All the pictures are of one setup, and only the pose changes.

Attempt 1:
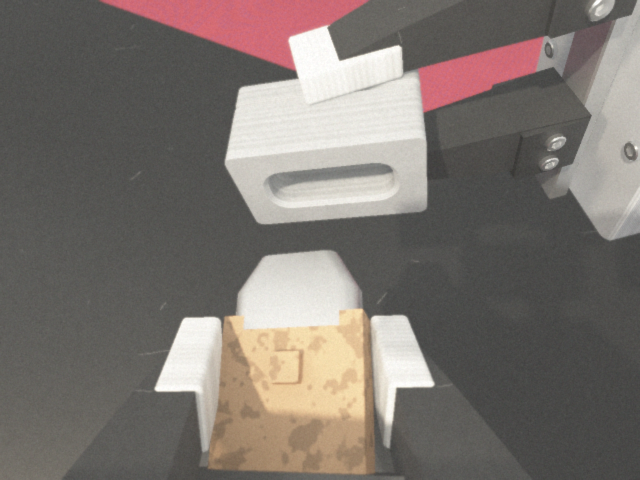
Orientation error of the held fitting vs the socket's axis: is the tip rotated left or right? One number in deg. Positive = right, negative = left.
-1

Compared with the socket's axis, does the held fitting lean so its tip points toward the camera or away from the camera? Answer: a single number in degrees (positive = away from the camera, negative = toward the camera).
-6

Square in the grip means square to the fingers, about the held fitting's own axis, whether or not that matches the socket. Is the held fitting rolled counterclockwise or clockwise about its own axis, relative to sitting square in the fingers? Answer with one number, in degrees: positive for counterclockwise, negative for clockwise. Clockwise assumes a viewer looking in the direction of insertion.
18
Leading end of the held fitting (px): [300, 258]

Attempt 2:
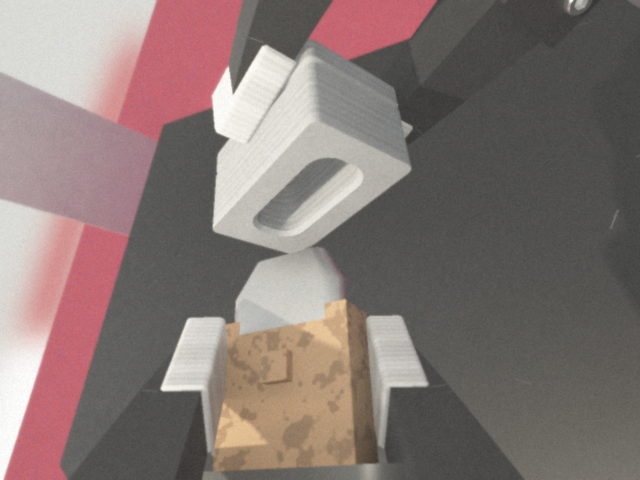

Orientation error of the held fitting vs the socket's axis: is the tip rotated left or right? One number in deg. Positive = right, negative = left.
2

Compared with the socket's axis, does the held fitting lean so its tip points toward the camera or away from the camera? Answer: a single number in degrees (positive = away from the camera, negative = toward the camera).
-2

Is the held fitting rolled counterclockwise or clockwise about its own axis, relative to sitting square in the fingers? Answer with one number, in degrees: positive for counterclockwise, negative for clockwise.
31
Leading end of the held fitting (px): [293, 260]

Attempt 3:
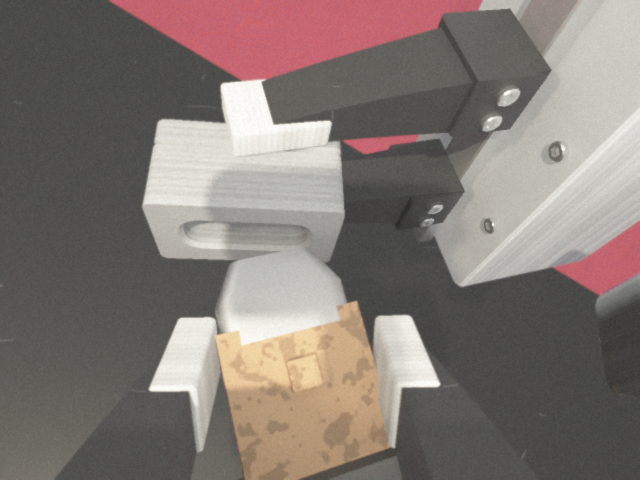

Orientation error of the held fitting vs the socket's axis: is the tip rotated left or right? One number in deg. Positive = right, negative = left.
-15

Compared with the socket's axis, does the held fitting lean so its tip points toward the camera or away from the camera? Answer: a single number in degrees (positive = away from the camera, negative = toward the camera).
-12

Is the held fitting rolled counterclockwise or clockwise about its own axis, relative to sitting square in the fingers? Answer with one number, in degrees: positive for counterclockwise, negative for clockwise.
-10
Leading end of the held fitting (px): [269, 257]

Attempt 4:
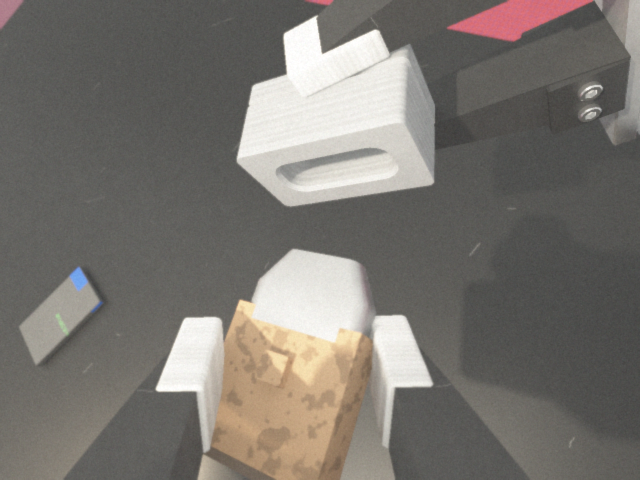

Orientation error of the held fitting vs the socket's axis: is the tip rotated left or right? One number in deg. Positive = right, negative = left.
12

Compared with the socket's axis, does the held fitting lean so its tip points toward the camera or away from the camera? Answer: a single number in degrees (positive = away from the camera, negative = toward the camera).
-7

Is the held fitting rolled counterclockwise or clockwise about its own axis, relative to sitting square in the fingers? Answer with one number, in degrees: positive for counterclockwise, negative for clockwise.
29
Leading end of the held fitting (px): [327, 259]

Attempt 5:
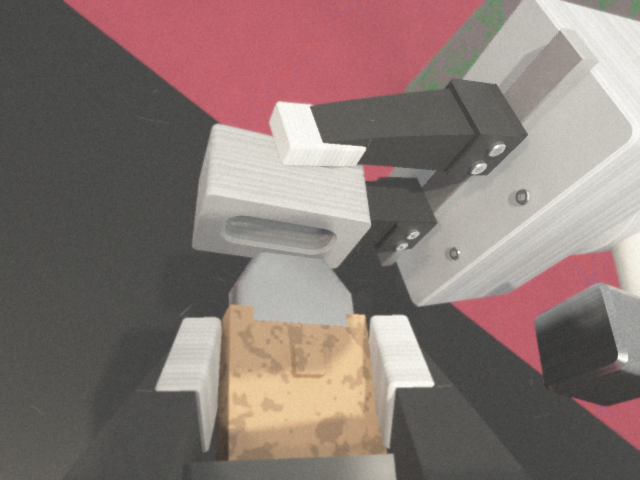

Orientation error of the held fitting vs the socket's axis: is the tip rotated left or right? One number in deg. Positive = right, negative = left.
-2

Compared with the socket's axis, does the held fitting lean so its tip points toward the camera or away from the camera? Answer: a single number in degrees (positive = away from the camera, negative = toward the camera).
1

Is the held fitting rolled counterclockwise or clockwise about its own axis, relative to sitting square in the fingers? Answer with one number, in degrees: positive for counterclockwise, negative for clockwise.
-20
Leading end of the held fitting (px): [289, 263]

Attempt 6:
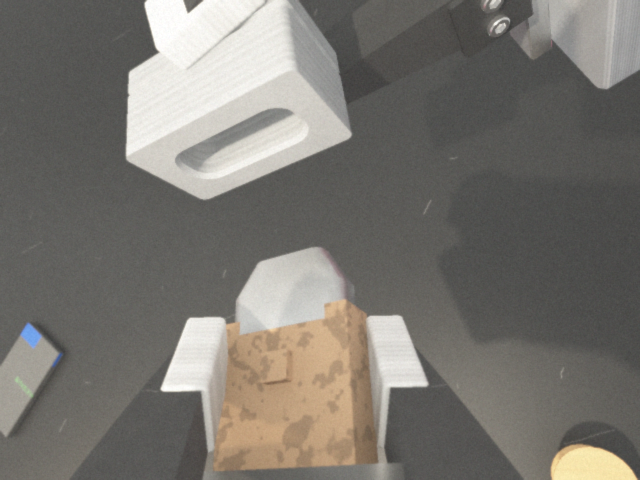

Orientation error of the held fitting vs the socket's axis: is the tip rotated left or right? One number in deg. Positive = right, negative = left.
6

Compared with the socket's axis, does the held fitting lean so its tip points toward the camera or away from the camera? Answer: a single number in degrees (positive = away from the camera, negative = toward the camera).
5

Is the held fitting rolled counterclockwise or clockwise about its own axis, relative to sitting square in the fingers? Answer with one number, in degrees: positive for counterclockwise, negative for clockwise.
31
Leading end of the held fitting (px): [293, 260]

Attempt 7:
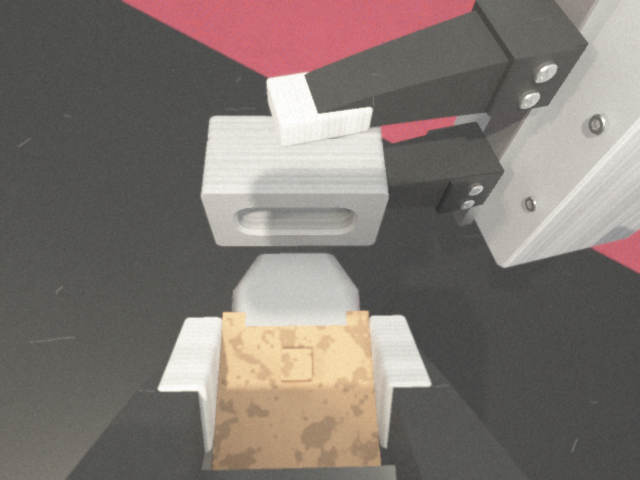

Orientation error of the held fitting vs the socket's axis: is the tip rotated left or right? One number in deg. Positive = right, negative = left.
0

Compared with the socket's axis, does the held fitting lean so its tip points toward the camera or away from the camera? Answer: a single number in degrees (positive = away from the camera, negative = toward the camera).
0

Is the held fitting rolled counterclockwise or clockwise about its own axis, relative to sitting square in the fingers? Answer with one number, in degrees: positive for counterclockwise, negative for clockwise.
0
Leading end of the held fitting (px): [295, 260]

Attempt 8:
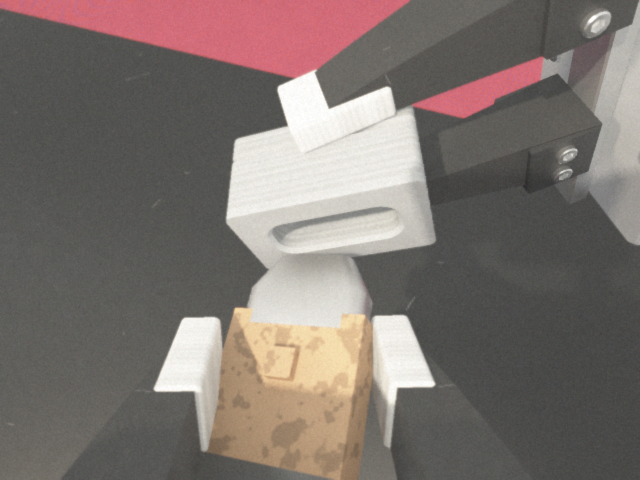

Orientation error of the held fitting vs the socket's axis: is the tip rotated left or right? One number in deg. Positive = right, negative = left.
12

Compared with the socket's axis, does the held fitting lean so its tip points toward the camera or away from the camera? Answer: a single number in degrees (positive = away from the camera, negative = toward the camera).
-3

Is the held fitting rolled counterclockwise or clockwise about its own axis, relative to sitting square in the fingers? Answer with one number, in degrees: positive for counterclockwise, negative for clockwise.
24
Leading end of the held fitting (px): [317, 261]
